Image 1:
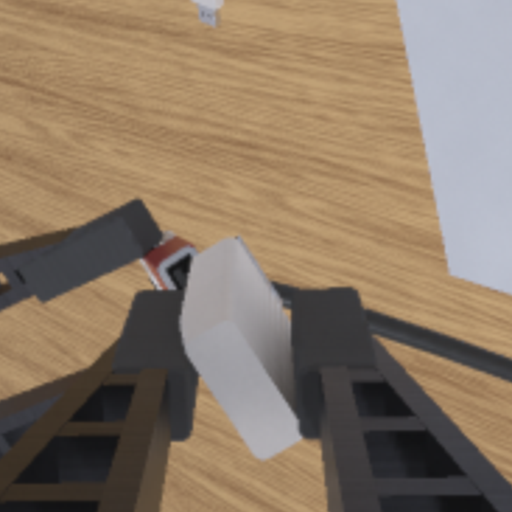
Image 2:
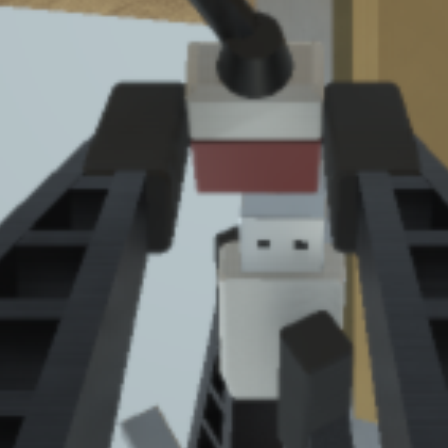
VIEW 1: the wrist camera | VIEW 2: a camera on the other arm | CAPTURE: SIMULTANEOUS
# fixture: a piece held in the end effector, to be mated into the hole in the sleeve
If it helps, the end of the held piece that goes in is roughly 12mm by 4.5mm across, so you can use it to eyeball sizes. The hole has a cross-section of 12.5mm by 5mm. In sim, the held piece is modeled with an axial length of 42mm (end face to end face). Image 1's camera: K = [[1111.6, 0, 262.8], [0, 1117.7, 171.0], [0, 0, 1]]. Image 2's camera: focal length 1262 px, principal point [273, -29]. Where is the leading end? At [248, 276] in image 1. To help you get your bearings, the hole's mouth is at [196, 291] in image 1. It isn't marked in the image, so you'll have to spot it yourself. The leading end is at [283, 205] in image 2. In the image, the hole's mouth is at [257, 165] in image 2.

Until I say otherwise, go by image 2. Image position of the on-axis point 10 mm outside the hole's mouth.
[258, 200]

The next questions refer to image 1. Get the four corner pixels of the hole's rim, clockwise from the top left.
[163, 269], [189, 252], [228, 314], [203, 331]

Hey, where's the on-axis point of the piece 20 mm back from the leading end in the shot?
[246, 322]

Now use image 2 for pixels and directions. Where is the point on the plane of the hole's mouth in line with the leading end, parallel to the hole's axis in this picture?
[284, 125]

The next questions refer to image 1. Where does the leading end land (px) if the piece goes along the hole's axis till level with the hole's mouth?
[213, 256]

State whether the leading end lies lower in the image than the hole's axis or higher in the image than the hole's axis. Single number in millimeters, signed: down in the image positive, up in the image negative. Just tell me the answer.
-6

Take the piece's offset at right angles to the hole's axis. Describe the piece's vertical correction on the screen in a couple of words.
Move it down

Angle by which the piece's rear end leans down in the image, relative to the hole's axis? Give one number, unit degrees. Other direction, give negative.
9

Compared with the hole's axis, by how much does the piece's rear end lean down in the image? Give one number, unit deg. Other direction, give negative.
9

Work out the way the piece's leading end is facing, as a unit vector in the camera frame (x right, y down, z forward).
[-0.01, -0.21, 0.98]

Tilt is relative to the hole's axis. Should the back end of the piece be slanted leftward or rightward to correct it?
It should be slanted rightward.

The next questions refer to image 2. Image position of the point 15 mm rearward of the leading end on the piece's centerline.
[281, 274]

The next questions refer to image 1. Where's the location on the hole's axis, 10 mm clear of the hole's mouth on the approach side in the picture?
[208, 301]

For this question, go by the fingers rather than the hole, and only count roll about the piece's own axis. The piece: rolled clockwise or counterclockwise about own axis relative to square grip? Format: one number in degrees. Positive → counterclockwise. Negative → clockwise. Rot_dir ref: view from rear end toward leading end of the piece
31

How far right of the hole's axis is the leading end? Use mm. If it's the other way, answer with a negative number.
3
